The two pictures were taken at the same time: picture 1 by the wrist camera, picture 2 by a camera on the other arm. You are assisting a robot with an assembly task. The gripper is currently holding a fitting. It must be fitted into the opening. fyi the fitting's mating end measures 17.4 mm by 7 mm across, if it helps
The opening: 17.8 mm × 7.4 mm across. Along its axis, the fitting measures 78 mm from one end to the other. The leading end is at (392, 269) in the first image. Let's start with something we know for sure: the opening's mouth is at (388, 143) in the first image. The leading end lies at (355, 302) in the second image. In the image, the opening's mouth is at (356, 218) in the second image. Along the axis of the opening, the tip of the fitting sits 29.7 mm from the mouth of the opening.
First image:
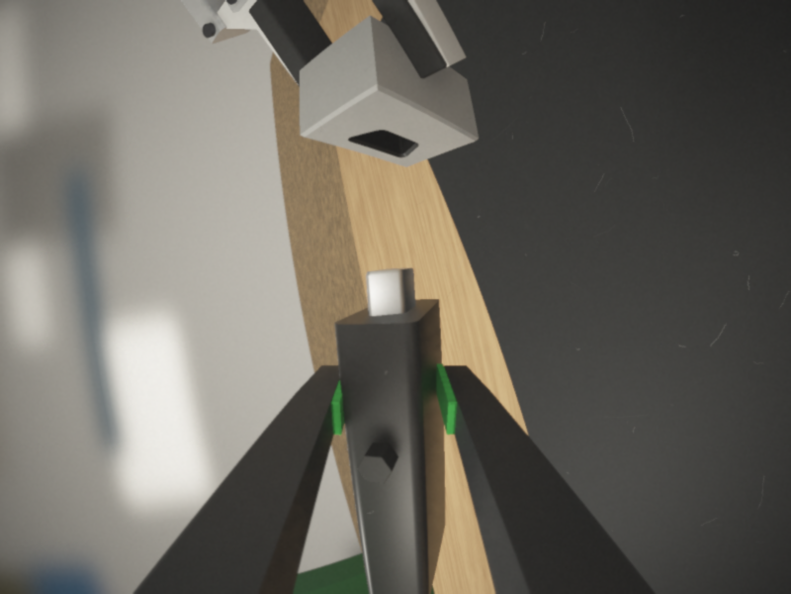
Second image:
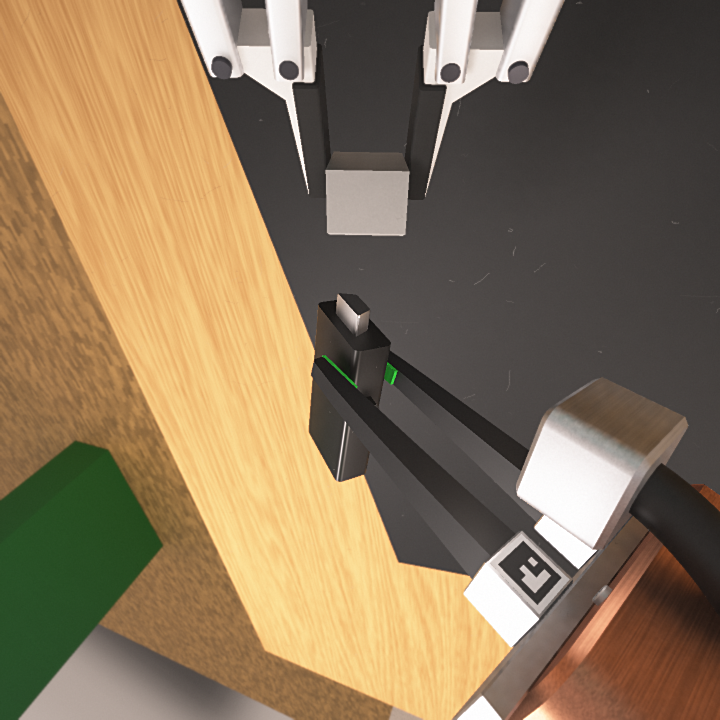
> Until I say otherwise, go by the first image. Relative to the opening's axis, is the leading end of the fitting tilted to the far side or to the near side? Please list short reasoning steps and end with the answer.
If it were straight, the fitting would be seen about 84° from end-on
It's seen about 91° from end-on
Its rear end leans 91 - 84 = 7° to the far side, so its leading end points to the near side
Final answer: near side
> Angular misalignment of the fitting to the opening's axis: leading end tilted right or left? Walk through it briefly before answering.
Leading end at (392, 269)
50 mm back along its center line: (406, 477)
If it were straight, that would be at (414, 489)
The difference has a component of 7.3 px left
At about 4.26 px/mm, that's 7.3 / 4.26 = 1.7 mm
Its rear end leans asin(1.7 / 50) = 2° that way, so its leading end points right
Final answer: right
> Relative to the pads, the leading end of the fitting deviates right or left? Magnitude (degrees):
left, 4 degrees
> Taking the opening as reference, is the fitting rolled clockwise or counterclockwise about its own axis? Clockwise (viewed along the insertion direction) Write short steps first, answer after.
Across its leading end, its midline runs from (377, 270) to (408, 268)
Matched to the opening, that would run from (381, 269) to (404, 268)
So it's rolled about 28° clockwise
Final answer: clockwise
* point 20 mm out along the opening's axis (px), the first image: (397, 225)
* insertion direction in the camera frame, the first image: [-0.10, -0.99, 0.05]
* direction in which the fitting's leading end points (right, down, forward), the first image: [-0.06, -0.99, -0.08]
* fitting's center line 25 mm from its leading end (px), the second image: (348, 358)
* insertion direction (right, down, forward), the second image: [0.01, -0.85, -0.53]
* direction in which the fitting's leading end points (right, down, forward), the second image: [0.12, -0.80, -0.58]
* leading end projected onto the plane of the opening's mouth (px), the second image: (356, 220)
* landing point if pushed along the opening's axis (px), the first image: (380, 140)
